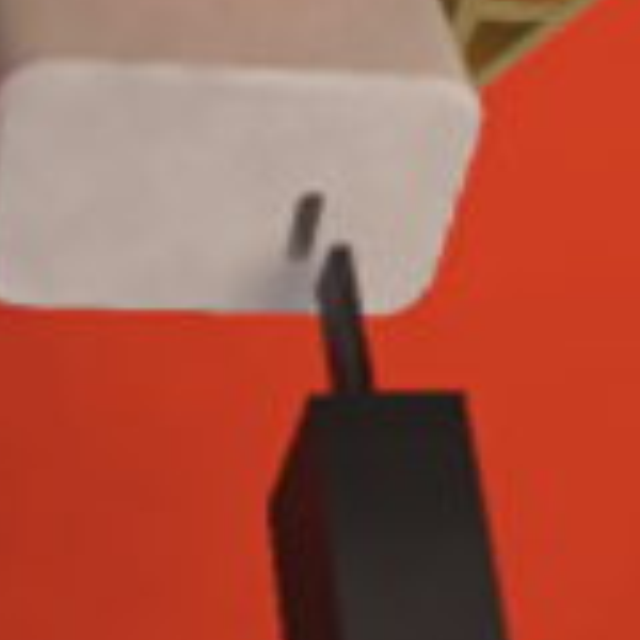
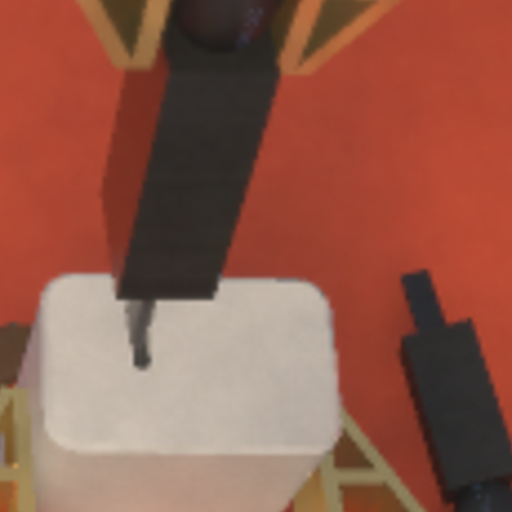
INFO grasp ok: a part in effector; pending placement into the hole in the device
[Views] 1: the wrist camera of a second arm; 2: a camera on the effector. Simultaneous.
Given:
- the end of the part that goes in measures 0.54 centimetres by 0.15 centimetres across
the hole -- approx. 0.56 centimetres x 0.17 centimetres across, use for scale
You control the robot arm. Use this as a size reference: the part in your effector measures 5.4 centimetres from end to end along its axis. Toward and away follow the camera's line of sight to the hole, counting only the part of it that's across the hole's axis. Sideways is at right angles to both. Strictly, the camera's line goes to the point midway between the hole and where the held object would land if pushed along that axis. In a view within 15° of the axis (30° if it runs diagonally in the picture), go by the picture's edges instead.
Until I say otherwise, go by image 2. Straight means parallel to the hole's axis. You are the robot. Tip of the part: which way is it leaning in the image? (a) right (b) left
a
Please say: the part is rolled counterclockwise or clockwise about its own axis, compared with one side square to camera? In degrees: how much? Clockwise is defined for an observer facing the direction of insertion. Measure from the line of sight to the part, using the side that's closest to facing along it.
18 degrees counterclockwise
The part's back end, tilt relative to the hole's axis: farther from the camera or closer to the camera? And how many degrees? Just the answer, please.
11 degrees farther
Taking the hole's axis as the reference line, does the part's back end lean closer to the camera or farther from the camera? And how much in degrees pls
11 degrees farther
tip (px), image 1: (332, 268)
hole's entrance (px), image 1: (304, 227)
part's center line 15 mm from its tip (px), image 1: (369, 493)
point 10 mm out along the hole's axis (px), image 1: (334, 346)
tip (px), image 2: (135, 327)
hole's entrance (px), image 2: (140, 343)
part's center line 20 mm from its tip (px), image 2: (170, 187)
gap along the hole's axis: 3.5 mm
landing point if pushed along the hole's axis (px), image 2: (128, 342)
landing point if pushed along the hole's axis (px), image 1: (322, 229)
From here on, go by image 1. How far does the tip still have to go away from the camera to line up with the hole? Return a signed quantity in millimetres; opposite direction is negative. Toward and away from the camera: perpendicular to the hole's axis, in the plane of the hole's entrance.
-0.5
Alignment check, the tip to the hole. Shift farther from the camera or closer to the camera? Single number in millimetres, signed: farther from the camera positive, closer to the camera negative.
-0.5
